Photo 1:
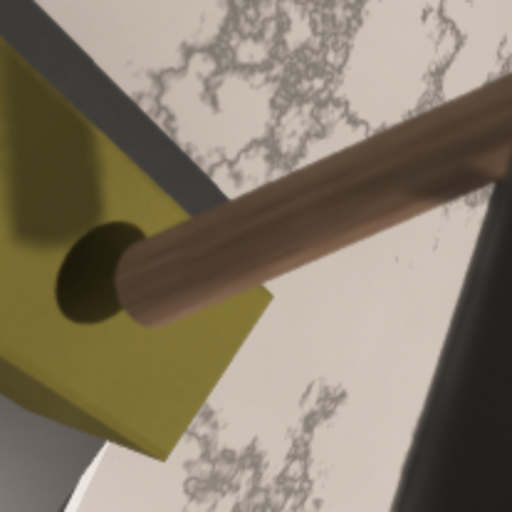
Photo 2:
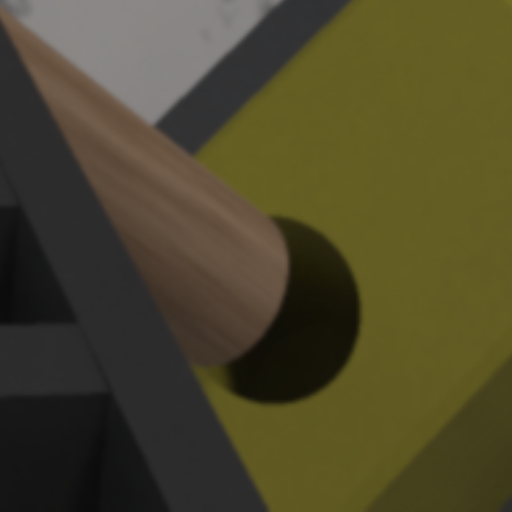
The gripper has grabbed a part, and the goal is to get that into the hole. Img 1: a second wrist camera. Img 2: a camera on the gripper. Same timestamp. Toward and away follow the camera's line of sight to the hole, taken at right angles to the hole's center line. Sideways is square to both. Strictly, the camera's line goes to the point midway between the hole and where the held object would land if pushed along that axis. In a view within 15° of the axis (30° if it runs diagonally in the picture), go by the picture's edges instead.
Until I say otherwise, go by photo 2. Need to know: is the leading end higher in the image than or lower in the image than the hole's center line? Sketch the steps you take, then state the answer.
Leading end at [222, 286], hole at [270, 307]
Gap along the axis ≈ 10.3 mm
Pushed straight in, it lands at [254, 332]
Its miss has a component of 22.9 px toward the bottom of the picture
Scale that way ≈ 16.03 px/mm
Offset = 22.9 / 16.03 = 1.4 mm
=> lower
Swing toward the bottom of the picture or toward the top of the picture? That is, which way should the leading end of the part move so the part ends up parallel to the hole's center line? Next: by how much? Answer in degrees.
up, 15°
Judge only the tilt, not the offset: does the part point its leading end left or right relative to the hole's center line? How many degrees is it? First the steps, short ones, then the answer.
Leading end at [222, 286]
10 mm back along its center line: [118, 207]
If it were straight, that would be at [187, 235]
The difference has a component of 71.1 px left
At about 16.48 px/mm, that's 71.1 / 16.48 = 4.3 mm
Its rear end leans asin(4.3 / 10) = 25° that way, so its leading end points right
=> right, 25°
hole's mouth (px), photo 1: [105, 272]
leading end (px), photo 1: [152, 283]
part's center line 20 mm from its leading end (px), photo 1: [296, 219]
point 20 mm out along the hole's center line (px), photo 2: [207, 210]
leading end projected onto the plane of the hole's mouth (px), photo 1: [93, 267]
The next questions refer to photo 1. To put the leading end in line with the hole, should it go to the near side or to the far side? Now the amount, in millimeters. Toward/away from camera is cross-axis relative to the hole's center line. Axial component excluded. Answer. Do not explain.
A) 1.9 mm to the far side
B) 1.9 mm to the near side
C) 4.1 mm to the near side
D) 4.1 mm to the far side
A
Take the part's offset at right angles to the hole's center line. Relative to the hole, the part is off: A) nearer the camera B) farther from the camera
A
